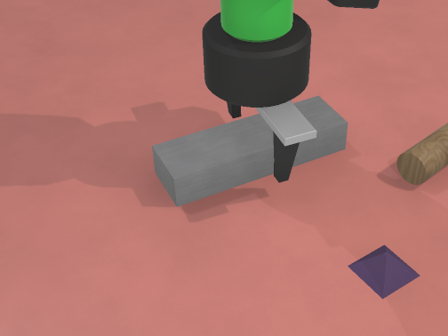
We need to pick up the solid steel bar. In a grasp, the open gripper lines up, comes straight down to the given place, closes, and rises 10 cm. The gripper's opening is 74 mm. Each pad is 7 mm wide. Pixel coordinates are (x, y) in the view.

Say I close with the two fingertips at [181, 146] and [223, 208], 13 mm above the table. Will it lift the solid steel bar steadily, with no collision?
No
